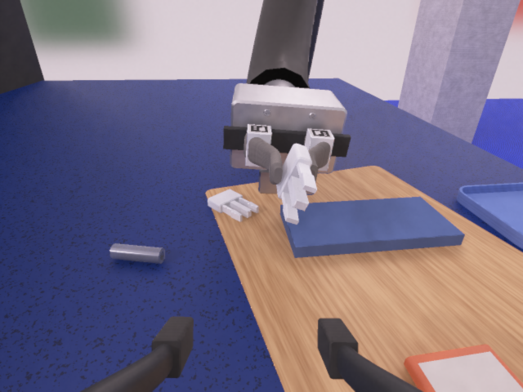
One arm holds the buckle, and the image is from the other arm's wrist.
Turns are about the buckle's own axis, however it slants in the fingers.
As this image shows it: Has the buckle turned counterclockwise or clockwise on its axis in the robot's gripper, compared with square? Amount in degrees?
17° clockwise

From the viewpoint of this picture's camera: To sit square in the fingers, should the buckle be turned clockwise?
No

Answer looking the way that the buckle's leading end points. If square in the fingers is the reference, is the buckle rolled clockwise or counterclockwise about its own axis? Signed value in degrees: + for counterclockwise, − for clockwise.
17
